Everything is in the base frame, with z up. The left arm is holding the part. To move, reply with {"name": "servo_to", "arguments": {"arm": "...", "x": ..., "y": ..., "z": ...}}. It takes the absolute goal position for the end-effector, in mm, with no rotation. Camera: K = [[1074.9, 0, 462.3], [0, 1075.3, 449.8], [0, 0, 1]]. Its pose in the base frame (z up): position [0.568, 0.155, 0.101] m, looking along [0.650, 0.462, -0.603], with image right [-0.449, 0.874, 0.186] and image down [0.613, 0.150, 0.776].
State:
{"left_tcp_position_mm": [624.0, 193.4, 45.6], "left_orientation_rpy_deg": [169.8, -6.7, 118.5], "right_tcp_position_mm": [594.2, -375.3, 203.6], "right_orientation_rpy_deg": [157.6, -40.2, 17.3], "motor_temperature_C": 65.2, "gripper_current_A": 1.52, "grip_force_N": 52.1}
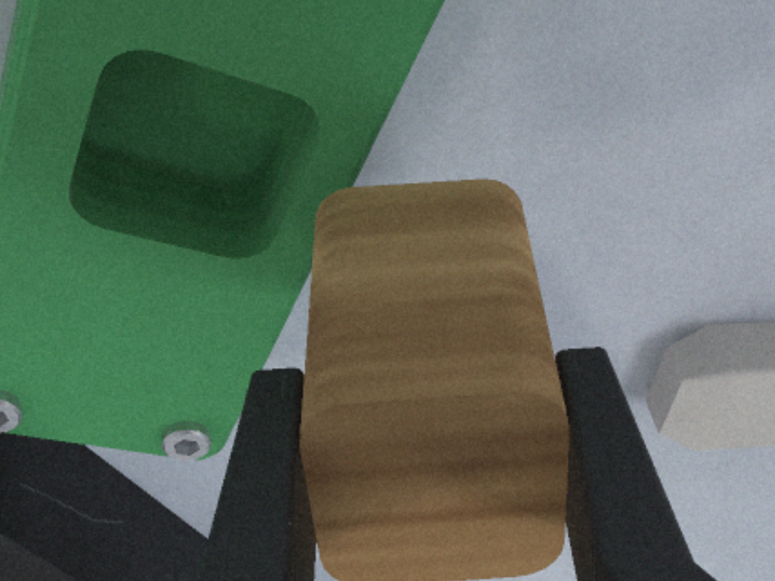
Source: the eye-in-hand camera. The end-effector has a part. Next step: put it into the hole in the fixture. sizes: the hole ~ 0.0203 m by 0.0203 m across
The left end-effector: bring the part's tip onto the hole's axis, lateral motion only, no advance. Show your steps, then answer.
Now at [624.0, 193.4, 45.6]
Move by [1.1, -22.1, 0.0]
x: 624.0 + 1.1 = 625.1
y: 193.4 - 22.1 = 171.3
z: 45.6 + 0.0 = 45.6
Answer: {"name": "servo_to", "arguments": {"arm": "left", "x": 625.1, "y": 171.3, "z": 45.6}}
